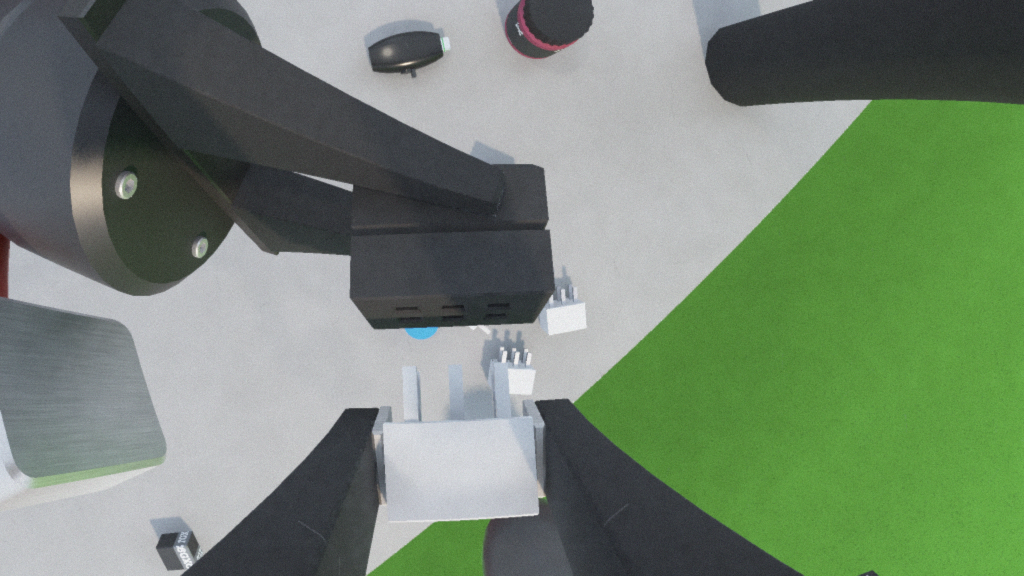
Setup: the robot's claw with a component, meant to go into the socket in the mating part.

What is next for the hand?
Shift the component 4.6 mm towards the camera. Then guide it straight in.
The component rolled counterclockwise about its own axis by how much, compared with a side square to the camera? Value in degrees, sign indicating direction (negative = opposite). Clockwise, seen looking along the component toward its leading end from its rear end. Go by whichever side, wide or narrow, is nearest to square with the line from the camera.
0
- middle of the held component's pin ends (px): [455, 368]
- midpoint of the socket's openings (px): [453, 313]
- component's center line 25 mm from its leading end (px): [462, 504]
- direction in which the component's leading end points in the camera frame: [-0.06, -0.96, 0.26]
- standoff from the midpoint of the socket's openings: 9.2 mm
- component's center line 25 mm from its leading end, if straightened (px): [462, 504]
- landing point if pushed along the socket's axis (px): [453, 319]
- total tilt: 0°
